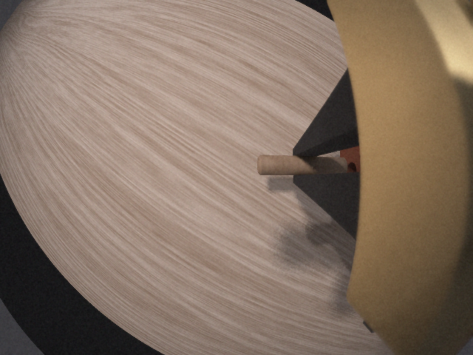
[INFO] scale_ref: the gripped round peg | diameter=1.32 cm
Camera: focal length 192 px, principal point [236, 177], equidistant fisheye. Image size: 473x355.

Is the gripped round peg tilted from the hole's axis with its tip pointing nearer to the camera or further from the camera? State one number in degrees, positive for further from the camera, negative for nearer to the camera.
0
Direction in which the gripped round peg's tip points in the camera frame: [1.00, 0.00, 0.00]
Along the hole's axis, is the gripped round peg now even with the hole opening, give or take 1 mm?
No
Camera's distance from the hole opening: 15.5 cm
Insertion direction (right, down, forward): [1.00, 0.00, 0.00]
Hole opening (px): [351, 171]
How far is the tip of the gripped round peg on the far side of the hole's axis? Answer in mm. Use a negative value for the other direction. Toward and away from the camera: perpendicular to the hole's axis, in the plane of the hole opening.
-5
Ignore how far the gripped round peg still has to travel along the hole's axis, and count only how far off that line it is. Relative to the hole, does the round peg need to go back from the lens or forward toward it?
Back from the lens, 5 mm.
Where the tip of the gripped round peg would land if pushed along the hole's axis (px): [354, 166]
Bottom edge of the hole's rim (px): [351, 180]
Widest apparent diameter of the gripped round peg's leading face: 14 px
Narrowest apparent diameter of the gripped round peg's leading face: 7 px
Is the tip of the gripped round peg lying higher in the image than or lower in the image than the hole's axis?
Higher
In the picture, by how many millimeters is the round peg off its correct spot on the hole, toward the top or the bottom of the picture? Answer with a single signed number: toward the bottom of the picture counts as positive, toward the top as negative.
-3 mm
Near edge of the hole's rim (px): [356, 171]
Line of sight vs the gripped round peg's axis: 58°
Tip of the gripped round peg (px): [344, 166]
